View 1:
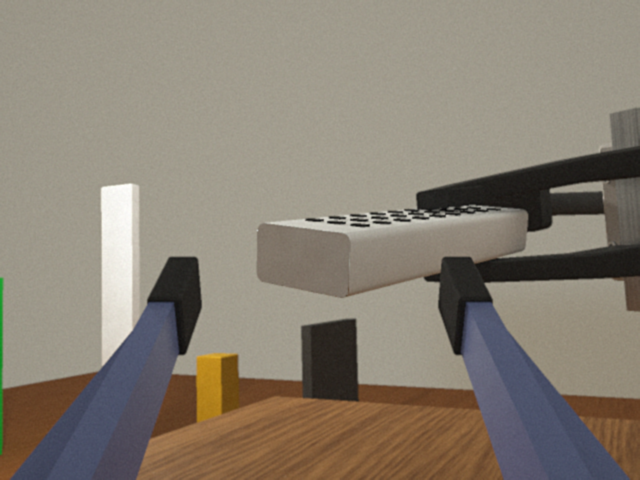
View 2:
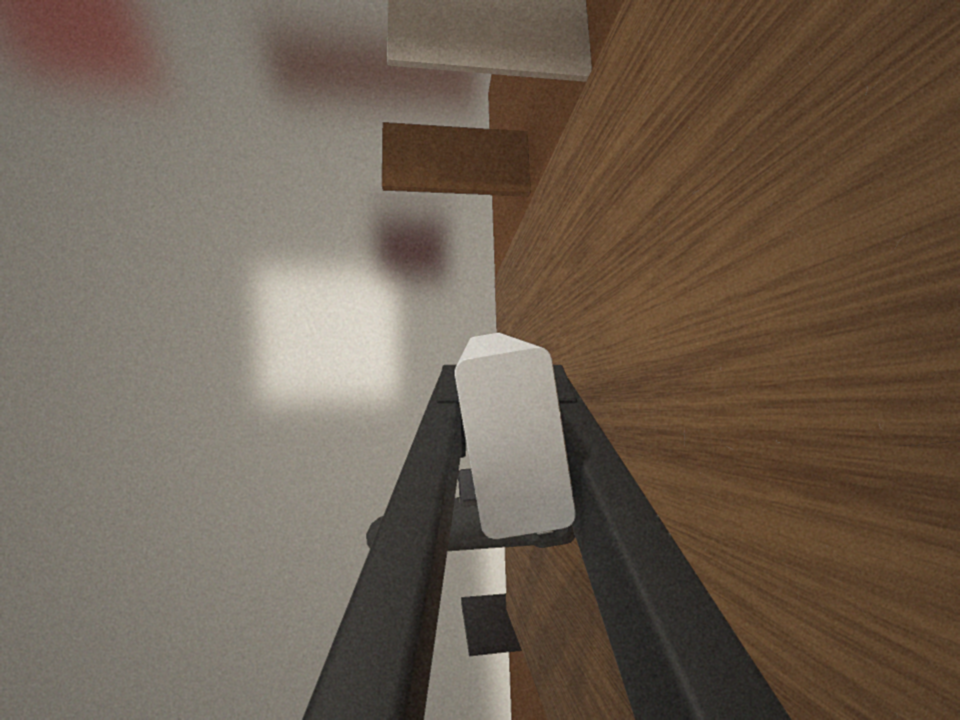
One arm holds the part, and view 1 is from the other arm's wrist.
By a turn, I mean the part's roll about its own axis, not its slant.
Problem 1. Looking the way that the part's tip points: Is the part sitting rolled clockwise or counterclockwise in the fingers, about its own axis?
Counterclockwise
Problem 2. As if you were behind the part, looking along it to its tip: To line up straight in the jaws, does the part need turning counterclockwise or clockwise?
Clockwise
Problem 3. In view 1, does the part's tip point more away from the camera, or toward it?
Toward
